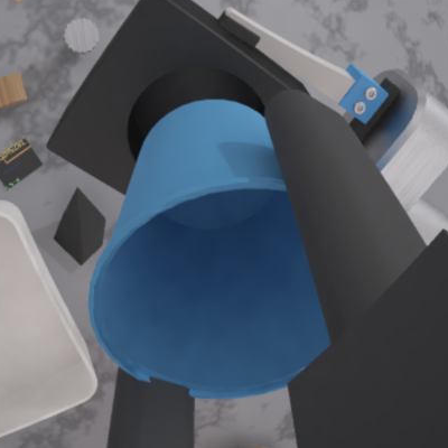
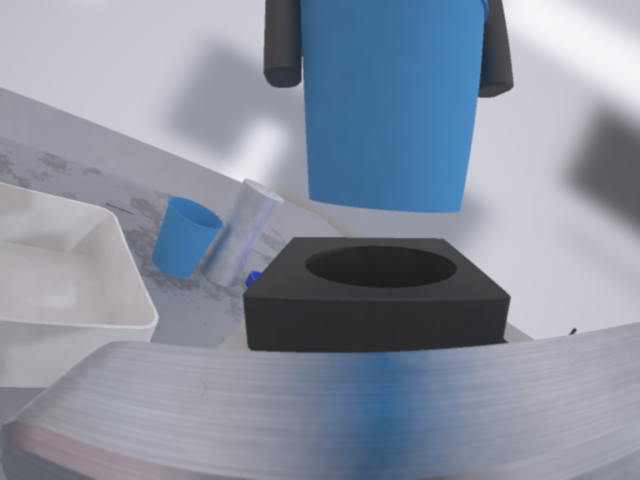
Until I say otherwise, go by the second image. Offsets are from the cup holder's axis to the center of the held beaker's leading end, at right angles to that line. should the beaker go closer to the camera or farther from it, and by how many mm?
farther from the camera, 4.5 mm
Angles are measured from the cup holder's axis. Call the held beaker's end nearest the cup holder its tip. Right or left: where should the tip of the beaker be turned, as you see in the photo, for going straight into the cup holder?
right
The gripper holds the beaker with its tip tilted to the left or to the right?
The tip is tilted to the left.
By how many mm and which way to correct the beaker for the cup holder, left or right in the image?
0.8 mm left
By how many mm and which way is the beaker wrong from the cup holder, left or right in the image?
0.8 mm right
